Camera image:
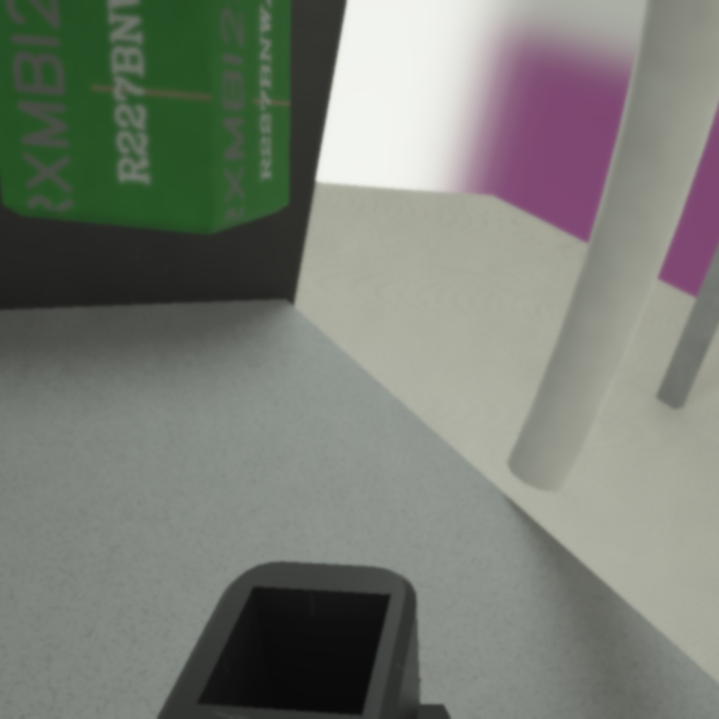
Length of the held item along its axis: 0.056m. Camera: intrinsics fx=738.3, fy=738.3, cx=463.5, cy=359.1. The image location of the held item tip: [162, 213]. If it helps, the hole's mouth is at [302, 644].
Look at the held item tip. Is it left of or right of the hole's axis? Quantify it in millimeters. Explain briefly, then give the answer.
Tip at [162, 213], hole at [302, 644]
Gap along the axis ≈ 57.1 mm
Pushed straight in, it lands at [238, 644]
Its miss has a component of 63.2 px left
Scale that way ≈ 8.05 px/mm
Offset = 63.2 / 8.05 = 7.9 mm
Answer: 7.9 mm left
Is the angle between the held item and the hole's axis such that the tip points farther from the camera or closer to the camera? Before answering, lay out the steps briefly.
Tip at [162, 213]
10 mm back along its center line: [157, 105]
If it were straight, that would be at [143, 106]
The difference has a component of 1.0 px farther from the camera
At about 1.2 px/mm, that's 1.0 / 1.2 = 0.8 mm
Its back end leans asin(0.8 / 10) = 5° that way, so its tip points closer to the camera
Answer: closer
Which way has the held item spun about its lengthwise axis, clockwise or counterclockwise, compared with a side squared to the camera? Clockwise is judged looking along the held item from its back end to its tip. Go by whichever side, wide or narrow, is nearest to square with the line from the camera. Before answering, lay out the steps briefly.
Across its tip, its midline runs from [80, 205] to [247, 221]
Square to the camera, that would run from [64, 210] to [252, 215]
So it's rolled about 28° clockwise
Answer: clockwise
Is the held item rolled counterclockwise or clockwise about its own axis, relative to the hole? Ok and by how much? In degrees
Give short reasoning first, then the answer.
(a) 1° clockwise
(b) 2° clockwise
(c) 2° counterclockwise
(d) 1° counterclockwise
Across its tip, its midline runs from [80, 205] to [247, 221]
Matched to the hole, that would run from [78, 205] to [248, 221]
So it's rolled about 2° clockwise
Answer: b
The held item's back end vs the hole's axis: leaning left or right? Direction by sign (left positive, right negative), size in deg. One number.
-7
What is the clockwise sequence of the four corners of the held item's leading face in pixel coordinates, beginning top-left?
[21, 215], [126, 197], [277, 211], [208, 234]
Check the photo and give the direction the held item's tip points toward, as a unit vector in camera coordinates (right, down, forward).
[-0.08, 0.95, 0.31]
